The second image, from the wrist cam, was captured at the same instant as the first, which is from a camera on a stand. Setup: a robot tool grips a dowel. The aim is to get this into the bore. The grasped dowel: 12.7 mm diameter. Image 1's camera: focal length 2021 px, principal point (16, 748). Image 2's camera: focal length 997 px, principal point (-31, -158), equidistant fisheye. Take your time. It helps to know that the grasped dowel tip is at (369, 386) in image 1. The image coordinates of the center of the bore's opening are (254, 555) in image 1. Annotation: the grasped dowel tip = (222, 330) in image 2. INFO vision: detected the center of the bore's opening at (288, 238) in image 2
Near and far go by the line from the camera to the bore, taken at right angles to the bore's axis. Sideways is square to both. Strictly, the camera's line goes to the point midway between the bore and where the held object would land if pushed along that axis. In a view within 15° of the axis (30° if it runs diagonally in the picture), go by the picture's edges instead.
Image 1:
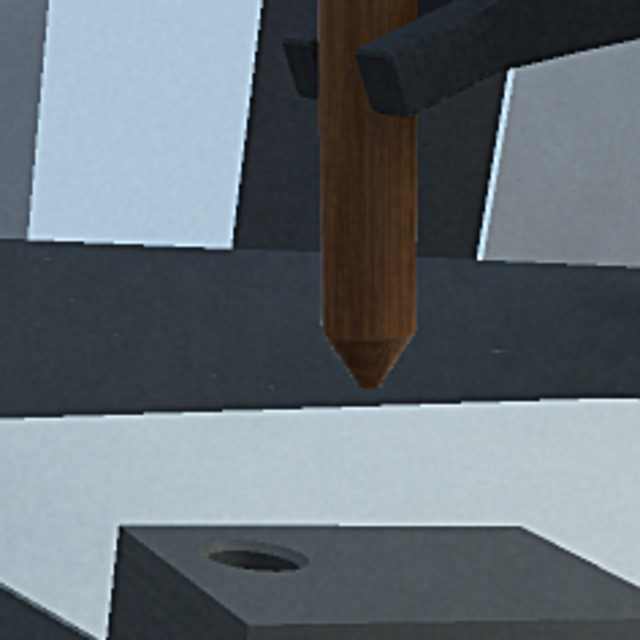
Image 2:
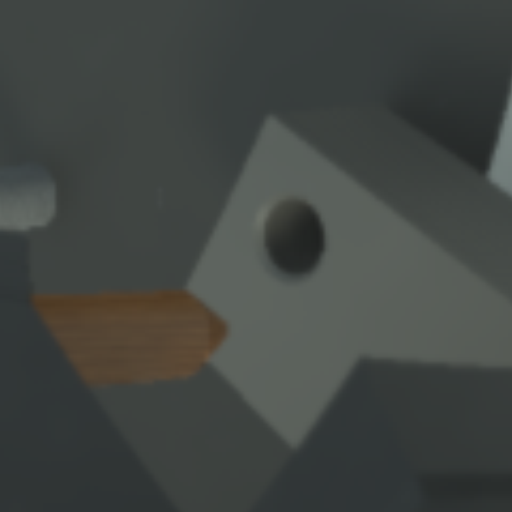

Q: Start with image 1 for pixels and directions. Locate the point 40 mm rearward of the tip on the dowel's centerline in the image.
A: (367, 81)

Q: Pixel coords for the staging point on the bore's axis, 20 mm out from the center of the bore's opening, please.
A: (272, 415)

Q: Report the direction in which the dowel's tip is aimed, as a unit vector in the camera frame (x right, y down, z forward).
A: [0.07, 0.92, 0.39]

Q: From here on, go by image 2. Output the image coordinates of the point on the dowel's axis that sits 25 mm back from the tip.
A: (75, 340)

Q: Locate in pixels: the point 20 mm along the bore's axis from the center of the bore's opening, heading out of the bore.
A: (206, 256)

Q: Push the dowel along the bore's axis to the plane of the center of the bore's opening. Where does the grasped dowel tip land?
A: (328, 298)

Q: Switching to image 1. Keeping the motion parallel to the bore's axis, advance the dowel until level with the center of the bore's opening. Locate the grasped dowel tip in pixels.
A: (342, 562)

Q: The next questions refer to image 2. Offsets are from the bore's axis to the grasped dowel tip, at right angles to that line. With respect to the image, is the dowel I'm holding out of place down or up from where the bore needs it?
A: down

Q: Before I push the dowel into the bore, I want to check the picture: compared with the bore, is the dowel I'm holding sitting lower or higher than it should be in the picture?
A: lower

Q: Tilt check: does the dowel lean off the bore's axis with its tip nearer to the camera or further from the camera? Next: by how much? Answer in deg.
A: nearer, 5°

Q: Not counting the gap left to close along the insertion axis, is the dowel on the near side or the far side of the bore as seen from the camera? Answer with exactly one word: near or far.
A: near

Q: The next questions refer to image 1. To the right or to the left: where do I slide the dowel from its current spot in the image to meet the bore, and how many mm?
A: To the left, 12 mm

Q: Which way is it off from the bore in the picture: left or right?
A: Right
